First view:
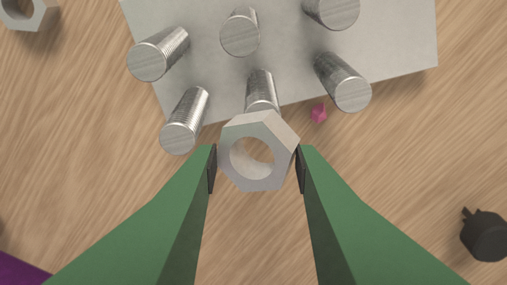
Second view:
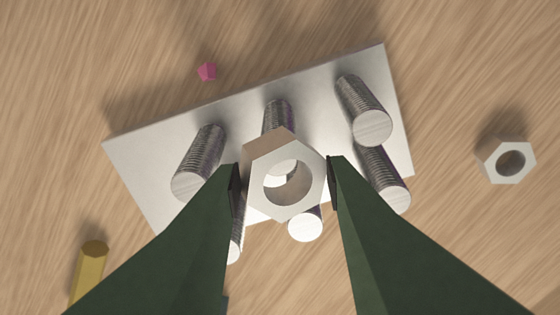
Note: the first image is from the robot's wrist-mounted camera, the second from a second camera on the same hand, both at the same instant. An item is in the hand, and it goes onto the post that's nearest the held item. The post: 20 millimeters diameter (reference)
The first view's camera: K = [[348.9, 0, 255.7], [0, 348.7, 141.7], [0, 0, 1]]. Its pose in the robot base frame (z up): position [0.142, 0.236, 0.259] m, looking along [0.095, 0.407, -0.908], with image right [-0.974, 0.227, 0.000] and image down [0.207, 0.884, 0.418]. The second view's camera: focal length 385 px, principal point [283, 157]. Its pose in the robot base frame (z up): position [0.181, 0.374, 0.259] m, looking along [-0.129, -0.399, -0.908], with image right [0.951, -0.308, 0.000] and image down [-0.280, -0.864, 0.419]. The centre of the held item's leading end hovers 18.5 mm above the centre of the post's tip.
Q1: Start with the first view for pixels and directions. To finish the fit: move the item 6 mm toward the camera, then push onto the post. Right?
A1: Not yet. Swing the item's back end 19° right, pivoting on its leading end. Then make that move, and guide it straight on.
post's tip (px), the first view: [262, 118]
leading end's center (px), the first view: [263, 143]
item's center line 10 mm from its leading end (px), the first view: [256, 152]
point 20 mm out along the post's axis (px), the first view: [263, 133]
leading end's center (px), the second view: [275, 165]
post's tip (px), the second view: [277, 159]
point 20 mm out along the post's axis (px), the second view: [277, 178]
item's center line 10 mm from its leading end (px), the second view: [282, 175]
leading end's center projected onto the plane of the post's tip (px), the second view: [276, 148]
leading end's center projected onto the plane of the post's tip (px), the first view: [262, 128]
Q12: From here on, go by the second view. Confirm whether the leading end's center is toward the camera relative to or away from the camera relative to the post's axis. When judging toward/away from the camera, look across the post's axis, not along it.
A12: toward
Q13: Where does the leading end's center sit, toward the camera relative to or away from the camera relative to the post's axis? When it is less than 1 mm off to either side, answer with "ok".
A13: toward
